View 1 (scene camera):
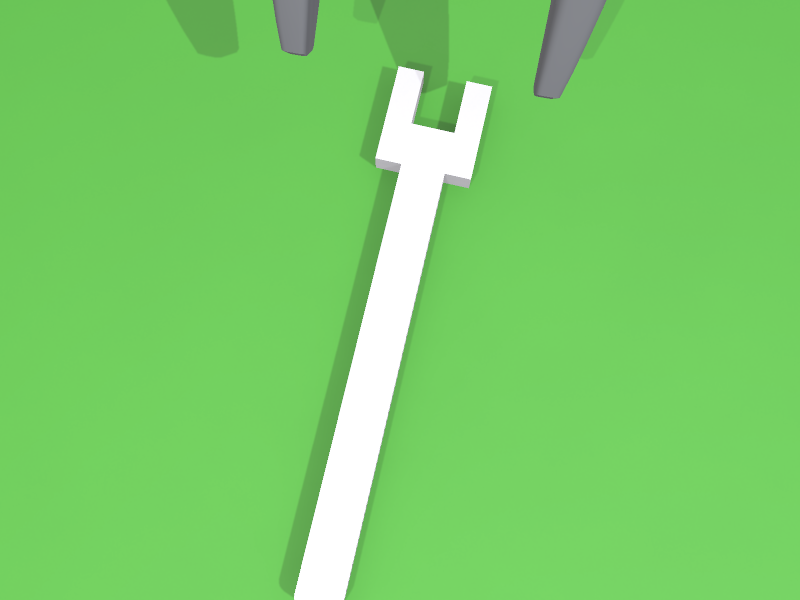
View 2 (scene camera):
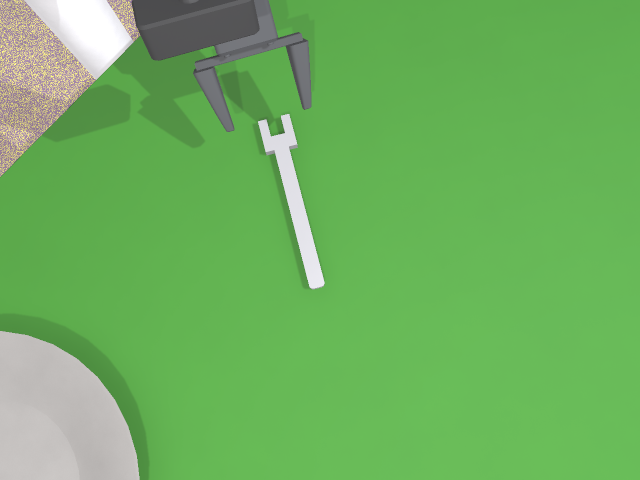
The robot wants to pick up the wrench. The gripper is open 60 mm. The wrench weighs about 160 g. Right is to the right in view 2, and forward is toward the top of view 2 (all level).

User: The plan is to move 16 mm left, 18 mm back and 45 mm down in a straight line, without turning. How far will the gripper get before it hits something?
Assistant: About 37 mm
